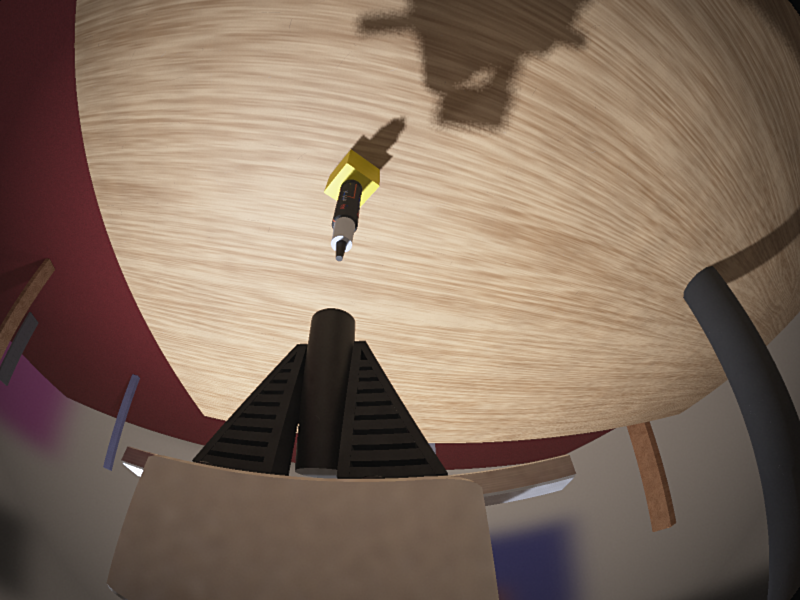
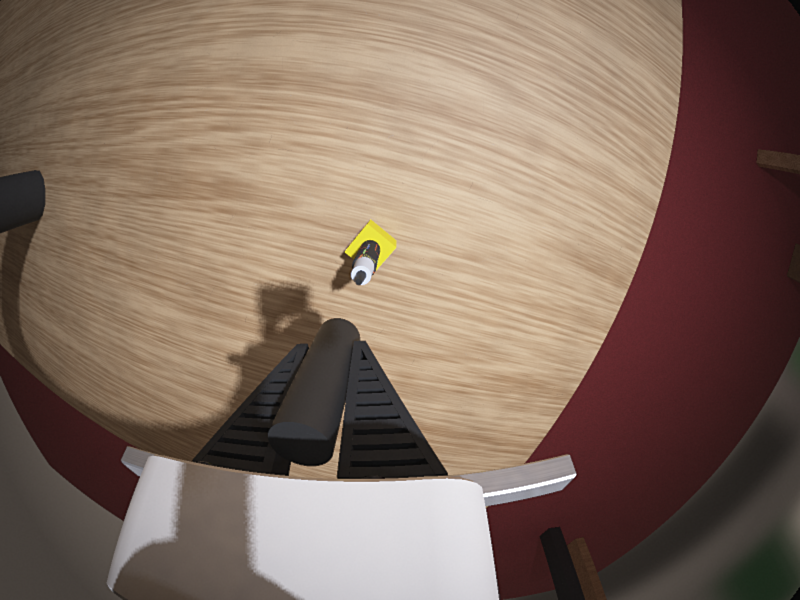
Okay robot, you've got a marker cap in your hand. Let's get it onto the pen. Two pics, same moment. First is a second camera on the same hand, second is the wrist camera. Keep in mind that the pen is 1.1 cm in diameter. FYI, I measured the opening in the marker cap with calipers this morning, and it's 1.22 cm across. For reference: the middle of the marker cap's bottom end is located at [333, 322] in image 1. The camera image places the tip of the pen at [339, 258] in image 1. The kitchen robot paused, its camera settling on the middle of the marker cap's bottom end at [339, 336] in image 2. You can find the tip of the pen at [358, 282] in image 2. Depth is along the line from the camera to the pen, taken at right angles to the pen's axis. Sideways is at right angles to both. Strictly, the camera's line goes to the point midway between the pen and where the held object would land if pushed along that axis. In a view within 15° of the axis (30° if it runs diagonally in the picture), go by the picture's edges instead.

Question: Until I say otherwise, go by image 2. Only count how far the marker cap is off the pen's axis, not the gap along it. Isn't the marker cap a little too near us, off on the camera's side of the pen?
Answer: No
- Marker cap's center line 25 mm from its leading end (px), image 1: [328, 388]
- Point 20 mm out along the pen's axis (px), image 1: [334, 290]
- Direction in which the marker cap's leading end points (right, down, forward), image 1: [-0.05, -0.74, 0.67]
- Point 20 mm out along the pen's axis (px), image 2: [353, 298]
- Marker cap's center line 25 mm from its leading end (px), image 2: [323, 379]
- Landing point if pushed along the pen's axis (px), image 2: [353, 294]
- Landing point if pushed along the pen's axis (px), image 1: [343, 247]
